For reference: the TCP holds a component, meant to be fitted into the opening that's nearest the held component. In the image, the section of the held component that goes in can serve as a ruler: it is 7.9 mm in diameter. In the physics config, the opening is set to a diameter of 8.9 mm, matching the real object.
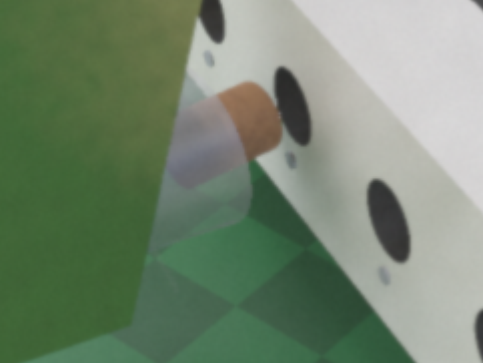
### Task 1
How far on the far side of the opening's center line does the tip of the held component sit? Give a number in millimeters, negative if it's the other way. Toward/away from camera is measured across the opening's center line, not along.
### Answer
1.3

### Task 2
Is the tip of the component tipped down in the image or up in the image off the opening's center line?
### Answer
Up

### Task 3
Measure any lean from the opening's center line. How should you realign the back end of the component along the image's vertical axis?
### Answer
Tilt it up

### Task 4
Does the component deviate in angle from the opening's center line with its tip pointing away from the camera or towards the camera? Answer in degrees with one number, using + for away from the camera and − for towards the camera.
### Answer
7.2
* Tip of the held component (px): [261, 114]
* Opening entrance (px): [292, 106]
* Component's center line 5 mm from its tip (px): [222, 132]
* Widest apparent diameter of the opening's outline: 84 px
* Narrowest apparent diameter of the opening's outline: 30 px
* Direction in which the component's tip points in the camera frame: [0.83, -0.40, 0.40]
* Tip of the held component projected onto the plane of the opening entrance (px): [287, 105]
